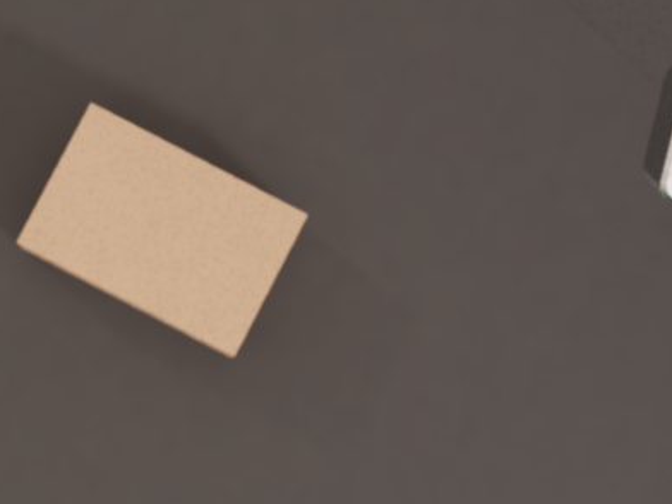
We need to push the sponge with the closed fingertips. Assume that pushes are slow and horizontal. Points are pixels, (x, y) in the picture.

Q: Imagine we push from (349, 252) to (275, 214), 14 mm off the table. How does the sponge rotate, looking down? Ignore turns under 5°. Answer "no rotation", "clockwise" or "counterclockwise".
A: counterclockwise
